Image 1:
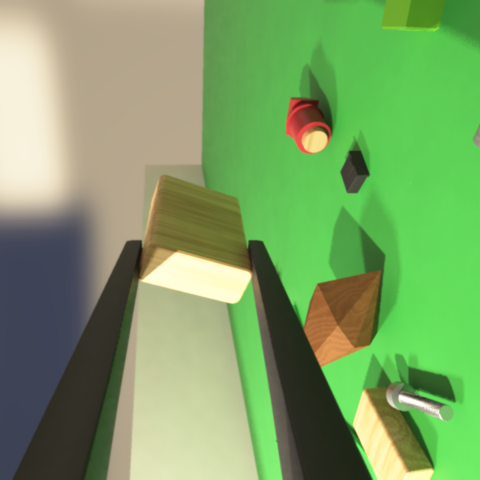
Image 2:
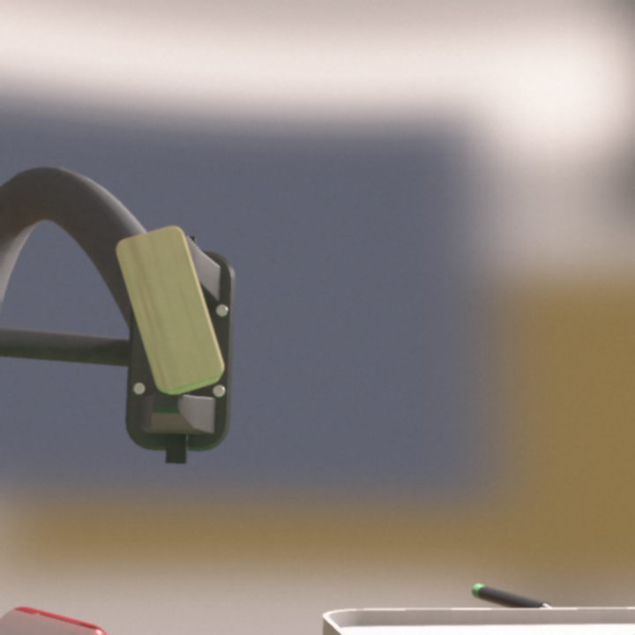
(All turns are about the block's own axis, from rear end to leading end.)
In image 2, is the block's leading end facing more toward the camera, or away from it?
toward
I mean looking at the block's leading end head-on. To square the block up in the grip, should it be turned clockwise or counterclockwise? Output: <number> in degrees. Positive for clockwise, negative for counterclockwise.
19
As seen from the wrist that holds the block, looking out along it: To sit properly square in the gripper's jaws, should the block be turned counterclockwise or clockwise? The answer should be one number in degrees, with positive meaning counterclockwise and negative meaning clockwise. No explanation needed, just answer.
19
